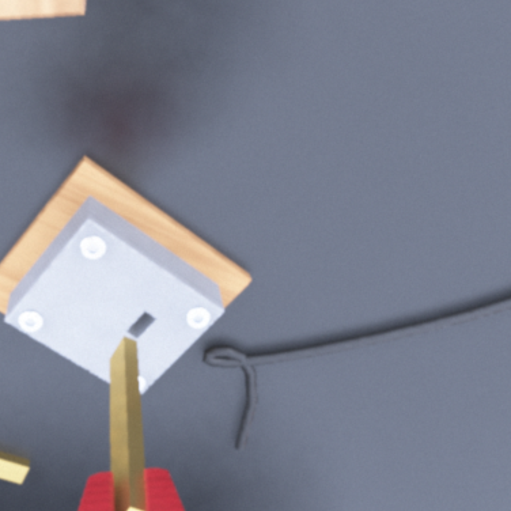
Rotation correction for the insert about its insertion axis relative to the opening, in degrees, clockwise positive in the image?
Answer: +11
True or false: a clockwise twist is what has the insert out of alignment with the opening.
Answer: False
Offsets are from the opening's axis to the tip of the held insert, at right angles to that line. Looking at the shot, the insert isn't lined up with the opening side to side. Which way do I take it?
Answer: Right
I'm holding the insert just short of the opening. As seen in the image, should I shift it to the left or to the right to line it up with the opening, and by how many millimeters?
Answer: To the right, 5.3 mm
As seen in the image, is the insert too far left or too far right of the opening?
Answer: Too far left
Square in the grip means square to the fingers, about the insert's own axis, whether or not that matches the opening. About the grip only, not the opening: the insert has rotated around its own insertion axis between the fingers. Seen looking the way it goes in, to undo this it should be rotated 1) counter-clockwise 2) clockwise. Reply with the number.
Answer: 1
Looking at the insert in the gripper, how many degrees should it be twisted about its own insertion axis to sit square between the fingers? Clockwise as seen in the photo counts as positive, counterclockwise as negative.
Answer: -32°
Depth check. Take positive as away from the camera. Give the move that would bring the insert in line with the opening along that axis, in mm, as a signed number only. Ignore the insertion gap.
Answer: +4.7
